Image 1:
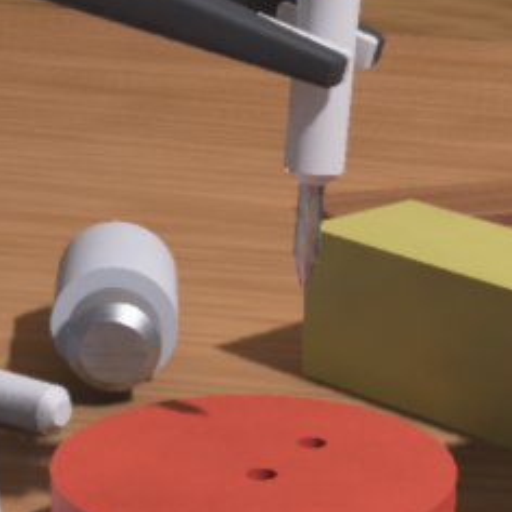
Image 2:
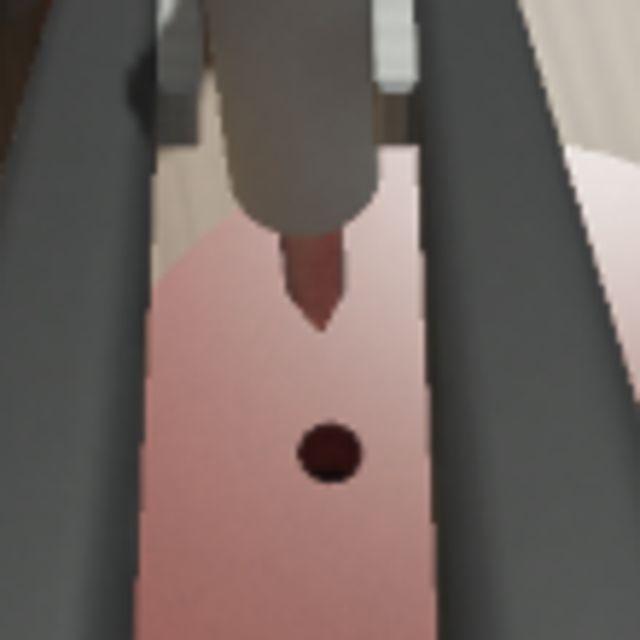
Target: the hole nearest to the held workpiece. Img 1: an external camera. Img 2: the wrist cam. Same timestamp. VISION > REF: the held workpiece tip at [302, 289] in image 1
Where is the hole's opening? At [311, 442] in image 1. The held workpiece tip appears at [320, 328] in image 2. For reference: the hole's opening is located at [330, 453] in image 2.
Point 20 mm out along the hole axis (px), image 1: [314, 316]
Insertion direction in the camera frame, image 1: [-0.07, 0.92, 0.39]
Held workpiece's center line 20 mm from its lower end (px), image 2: [302, 152]
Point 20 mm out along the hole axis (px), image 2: [334, 322]
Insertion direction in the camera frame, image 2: [0.00, 0.54, 0.84]
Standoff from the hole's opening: 23.6 mm
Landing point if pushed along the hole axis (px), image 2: [317, 482]
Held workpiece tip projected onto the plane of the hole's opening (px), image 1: [300, 438]
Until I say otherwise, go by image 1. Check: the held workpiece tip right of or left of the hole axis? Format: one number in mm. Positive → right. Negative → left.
-1.7
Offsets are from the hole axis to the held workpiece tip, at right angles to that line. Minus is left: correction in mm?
1.7 mm
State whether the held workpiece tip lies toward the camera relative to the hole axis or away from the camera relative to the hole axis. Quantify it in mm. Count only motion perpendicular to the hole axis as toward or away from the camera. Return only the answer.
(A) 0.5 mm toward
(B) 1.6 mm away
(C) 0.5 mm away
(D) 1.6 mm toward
B
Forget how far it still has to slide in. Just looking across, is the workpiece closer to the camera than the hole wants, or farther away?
farther away
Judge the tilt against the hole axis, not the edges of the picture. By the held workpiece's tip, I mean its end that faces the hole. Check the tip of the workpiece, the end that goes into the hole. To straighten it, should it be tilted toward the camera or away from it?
Away from it
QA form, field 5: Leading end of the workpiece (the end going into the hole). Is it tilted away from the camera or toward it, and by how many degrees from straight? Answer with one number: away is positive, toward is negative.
-2°
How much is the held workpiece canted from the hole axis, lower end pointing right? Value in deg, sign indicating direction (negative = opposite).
-4
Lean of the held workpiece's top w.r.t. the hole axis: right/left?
Right
